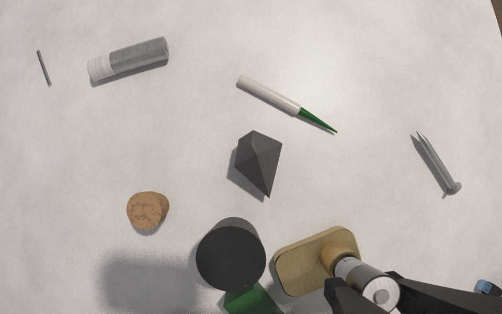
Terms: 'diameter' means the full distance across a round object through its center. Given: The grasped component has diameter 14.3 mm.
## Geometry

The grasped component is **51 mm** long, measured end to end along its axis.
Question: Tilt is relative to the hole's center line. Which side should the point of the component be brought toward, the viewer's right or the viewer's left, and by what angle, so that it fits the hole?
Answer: The viewer's left, 7.9°
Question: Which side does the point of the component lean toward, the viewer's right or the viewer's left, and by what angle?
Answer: The viewer's right, 7.9°
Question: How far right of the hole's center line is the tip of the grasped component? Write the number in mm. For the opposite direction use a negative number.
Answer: 0.0
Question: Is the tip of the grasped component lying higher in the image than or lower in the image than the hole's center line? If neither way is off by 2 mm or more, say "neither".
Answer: neither
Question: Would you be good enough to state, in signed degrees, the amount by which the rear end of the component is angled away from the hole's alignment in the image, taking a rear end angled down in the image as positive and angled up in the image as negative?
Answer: -10.7°
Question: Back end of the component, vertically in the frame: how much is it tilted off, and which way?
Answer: 10.7°, up
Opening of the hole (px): [346, 268]
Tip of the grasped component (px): [348, 271]
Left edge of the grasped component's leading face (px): [334, 272]
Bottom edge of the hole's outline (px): [345, 282]
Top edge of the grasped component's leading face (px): [349, 256]
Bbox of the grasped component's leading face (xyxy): [334, 256, 362, 285]
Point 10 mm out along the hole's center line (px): [353, 275]
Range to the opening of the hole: 14.7 cm
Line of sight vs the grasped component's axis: 16.1°
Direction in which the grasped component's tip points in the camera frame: [0.12, 0.22, 0.97]
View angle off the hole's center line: 28.5°
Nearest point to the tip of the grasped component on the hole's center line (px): [348, 271]
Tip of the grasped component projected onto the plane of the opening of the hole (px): [346, 268]
